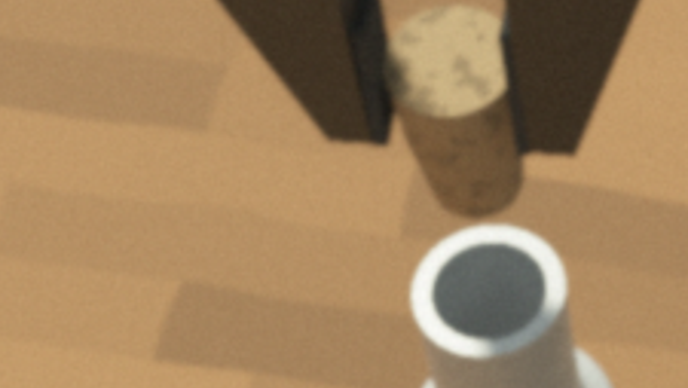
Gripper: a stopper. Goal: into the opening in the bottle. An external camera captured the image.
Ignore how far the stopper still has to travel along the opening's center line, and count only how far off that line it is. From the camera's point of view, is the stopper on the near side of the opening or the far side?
The far side.
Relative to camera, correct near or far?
Near
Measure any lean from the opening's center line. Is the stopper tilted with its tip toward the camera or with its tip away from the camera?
It's tilted 3° with its tip away from the camera.
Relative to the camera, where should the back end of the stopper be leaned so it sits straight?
Away from the camera
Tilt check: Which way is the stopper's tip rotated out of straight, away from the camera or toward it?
The tip is rotated 3° away from the camera.
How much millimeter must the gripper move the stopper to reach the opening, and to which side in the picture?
2 mm to the left
